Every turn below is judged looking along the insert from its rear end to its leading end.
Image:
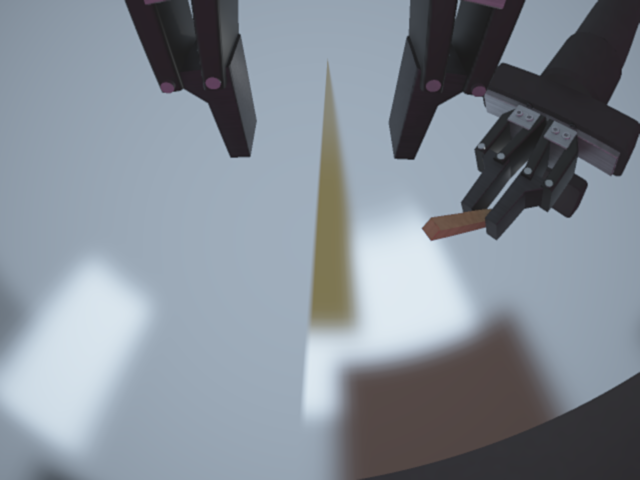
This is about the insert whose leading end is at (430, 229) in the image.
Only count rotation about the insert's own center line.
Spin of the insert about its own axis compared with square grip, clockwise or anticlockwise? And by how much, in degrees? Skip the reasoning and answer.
anticlockwise, 19°
